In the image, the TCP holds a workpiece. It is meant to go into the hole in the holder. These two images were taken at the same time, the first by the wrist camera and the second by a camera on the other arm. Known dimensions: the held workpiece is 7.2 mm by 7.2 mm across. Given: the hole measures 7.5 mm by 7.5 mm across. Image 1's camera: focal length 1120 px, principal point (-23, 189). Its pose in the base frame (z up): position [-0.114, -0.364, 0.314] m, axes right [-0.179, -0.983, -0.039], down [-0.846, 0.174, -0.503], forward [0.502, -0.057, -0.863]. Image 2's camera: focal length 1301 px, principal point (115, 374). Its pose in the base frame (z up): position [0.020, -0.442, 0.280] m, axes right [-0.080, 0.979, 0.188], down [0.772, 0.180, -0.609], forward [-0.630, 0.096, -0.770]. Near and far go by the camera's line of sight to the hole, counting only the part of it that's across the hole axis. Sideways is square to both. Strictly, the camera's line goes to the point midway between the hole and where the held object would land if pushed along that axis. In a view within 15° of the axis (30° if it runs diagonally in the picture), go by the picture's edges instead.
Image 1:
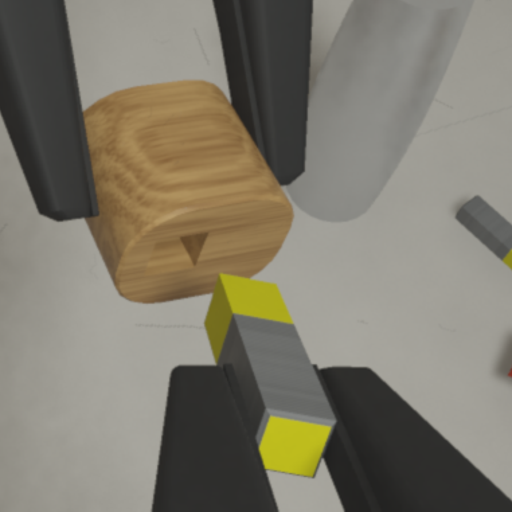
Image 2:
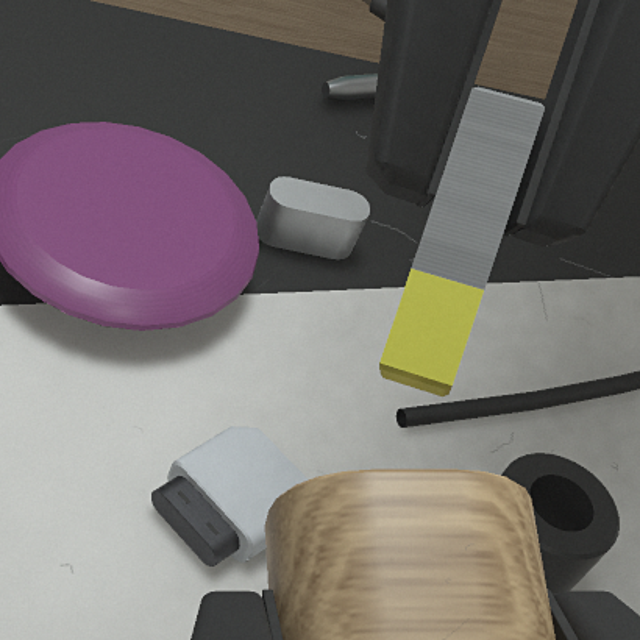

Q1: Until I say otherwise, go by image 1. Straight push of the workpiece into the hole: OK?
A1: No. Swing the workpiece's back end 4.6° to the right and 31.7° away from the viewer, pivoting on its tip. Twist it 7.8° anticlockwise, as seen from its back end. Shift the workpiece 4.4 mm to the left and 2.5 mm away from the viewer. Then slide it straight in.
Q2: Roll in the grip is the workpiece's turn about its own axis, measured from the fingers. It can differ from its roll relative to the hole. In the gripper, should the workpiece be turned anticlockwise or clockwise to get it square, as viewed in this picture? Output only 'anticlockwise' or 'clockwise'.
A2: anticlockwise
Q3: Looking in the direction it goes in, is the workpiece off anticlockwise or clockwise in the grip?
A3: clockwise
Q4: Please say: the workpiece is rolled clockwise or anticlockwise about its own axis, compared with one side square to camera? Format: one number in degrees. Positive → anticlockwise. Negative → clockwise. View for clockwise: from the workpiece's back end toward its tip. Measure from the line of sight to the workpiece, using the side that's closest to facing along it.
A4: -32.9
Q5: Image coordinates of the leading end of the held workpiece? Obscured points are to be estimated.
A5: (239, 301)
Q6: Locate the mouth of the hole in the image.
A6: (175, 254)
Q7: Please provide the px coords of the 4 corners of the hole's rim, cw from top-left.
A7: (156, 241), (208, 232), (194, 267), (143, 276)
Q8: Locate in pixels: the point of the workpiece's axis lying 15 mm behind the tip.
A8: (263, 367)
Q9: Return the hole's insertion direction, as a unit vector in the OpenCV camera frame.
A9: [-0.28, -0.74, 0.62]
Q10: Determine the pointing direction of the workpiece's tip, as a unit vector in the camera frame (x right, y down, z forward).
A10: [0.04, -0.40, 0.92]
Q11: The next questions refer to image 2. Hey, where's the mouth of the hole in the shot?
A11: (444, 509)
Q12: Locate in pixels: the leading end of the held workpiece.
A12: (413, 383)
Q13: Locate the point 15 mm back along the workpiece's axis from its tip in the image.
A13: (461, 241)
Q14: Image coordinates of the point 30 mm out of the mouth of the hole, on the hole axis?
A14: (409, 254)
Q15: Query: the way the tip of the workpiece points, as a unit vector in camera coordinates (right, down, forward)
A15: [-0.33, 0.94, -0.06]
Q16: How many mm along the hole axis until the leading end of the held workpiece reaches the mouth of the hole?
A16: 11.5 mm
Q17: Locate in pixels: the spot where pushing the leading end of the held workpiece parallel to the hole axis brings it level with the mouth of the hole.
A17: (427, 490)
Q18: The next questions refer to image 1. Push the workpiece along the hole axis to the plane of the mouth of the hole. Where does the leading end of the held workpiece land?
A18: (201, 230)
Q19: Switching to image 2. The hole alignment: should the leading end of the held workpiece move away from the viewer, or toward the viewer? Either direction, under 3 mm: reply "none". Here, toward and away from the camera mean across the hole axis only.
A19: away
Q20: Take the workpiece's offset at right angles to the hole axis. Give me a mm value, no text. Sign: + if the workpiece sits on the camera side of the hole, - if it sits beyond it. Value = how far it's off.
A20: 4.8
